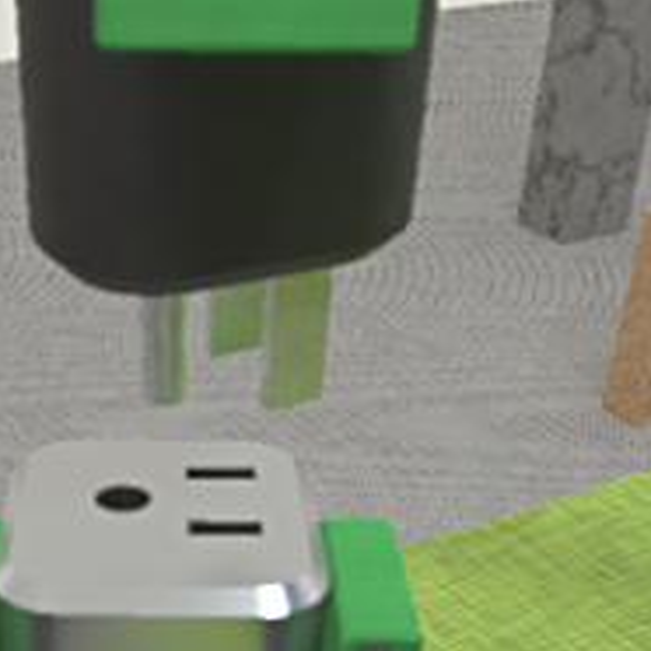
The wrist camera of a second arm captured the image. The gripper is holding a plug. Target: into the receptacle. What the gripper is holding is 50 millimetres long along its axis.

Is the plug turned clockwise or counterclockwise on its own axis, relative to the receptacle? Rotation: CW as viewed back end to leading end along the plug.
counterclockwise
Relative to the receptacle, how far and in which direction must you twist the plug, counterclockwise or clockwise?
Twist it 24° clockwise.
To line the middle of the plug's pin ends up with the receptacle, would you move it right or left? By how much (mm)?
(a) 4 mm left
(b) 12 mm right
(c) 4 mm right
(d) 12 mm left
a
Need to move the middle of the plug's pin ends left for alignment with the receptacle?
yes
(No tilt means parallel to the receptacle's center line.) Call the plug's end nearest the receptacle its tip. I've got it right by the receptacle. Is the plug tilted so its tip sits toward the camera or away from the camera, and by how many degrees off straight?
Tip away from the camera, 5°
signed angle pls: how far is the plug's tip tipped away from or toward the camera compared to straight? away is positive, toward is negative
+5°
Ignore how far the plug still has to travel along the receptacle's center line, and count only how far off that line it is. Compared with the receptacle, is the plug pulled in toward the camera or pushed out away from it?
Pulled in
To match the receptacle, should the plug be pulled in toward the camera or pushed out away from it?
Pushed out
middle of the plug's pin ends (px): [217, 387]
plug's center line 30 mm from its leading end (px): [227, 84]
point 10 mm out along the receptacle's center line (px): [178, 415]
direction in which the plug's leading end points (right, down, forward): [0.00, 0.79, 0.61]
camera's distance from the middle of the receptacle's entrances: 14.4 cm
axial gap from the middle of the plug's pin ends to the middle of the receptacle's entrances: 14 mm
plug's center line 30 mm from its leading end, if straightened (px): [228, 77]
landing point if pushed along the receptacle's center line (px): [212, 508]
